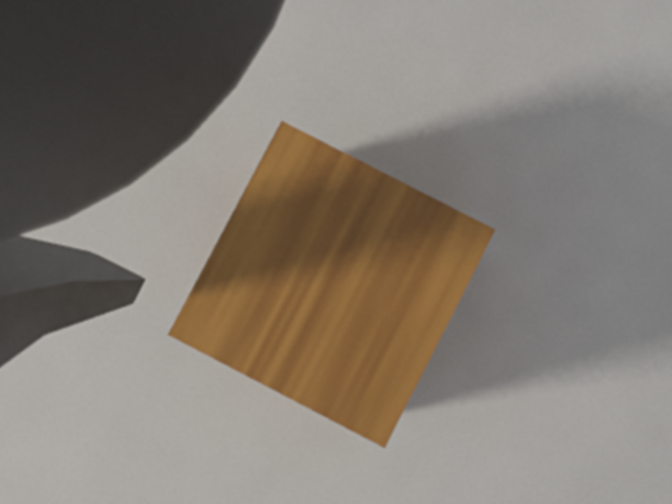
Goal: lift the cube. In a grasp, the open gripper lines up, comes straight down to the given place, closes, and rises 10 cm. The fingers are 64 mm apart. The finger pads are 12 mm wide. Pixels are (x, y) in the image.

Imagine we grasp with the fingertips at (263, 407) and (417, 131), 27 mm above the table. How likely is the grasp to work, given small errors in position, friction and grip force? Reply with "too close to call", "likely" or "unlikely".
likely
